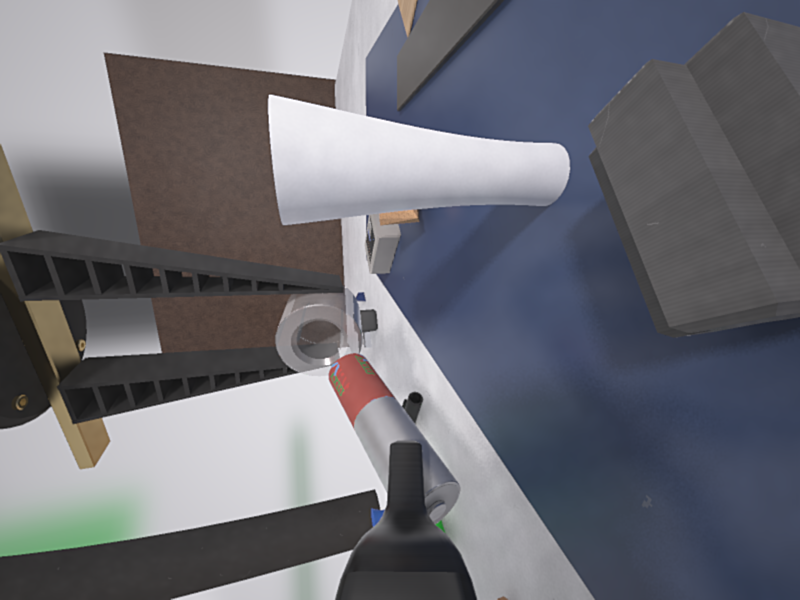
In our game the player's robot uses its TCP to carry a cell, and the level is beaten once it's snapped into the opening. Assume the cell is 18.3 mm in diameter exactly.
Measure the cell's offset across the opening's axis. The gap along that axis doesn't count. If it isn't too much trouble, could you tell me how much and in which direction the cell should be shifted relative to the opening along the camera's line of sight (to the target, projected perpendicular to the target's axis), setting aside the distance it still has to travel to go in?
10 mm toward the camera
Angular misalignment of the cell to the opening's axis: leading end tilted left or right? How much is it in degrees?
left, 20°
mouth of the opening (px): x=320, y=342
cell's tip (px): x=348, y=370
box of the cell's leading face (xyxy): [328, 352, 368, 388]
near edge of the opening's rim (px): x=320, y=322
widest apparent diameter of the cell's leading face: 44 px
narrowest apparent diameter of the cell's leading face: 31 px
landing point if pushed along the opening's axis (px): x=348, y=362
